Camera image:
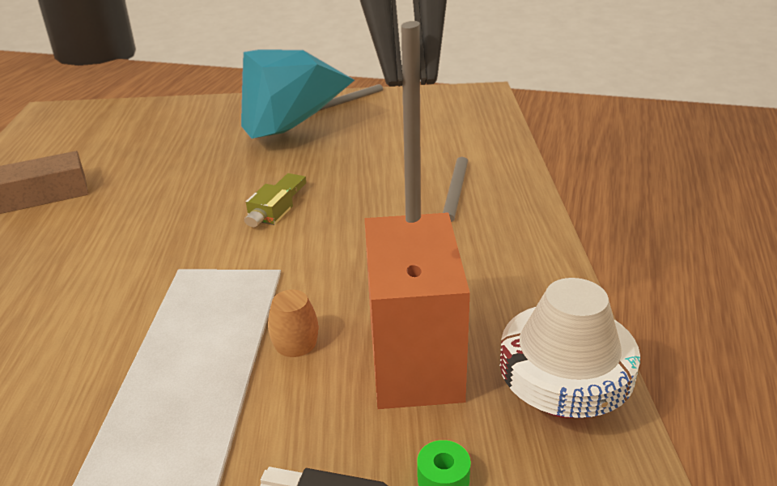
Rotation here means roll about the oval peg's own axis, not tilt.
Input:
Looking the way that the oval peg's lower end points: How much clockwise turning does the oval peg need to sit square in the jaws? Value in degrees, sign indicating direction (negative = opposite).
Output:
-30.2

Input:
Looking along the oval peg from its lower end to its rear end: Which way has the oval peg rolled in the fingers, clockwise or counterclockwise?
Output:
counterclockwise

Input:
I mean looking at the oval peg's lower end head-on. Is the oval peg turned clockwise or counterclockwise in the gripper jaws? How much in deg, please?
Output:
counterclockwise, 30.2 degrees

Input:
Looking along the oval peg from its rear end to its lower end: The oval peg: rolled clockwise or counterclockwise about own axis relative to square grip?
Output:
clockwise
